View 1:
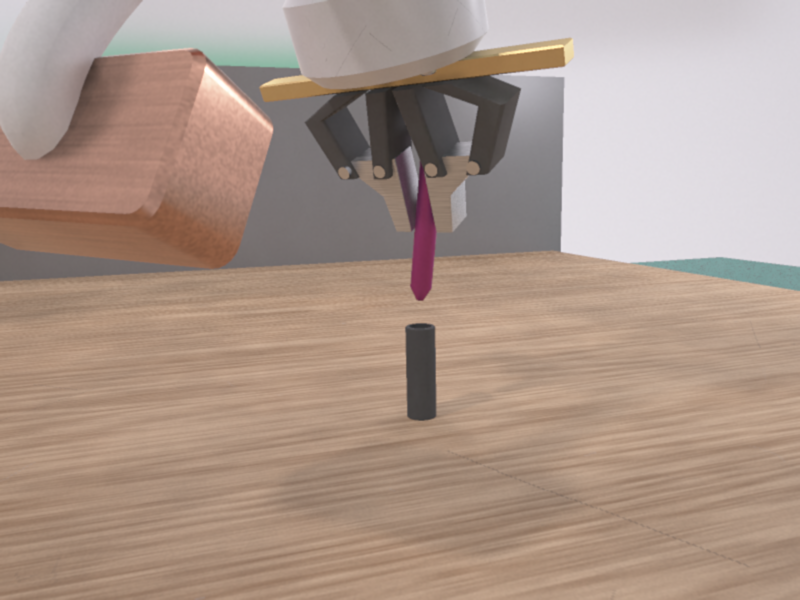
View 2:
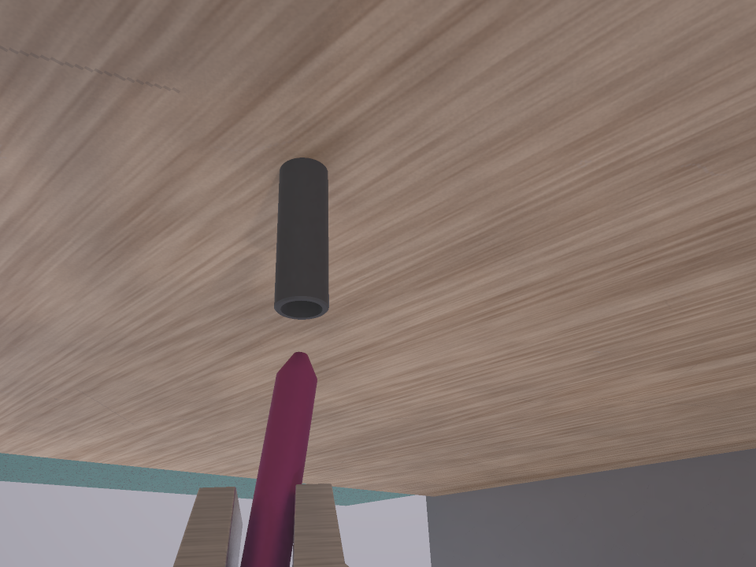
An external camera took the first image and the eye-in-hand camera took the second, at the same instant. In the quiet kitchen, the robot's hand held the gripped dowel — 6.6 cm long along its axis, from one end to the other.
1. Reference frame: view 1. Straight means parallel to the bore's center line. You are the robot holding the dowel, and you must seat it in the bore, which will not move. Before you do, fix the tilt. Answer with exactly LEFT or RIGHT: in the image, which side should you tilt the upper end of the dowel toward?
LEFT

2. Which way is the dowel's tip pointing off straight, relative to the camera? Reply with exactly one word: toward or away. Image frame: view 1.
away

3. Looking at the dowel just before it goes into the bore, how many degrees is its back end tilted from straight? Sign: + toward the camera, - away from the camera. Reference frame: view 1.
+6°
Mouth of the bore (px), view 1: (420, 325)
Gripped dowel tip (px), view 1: (419, 299)
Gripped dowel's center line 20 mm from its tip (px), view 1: (424, 248)
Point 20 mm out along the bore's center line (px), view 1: (419, 274)
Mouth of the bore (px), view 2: (301, 309)
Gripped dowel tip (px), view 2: (300, 354)
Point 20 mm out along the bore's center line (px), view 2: (300, 401)
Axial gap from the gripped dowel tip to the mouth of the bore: 10.2 mm
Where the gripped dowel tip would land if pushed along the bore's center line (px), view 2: (301, 309)
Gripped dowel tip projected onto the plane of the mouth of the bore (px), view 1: (420, 325)
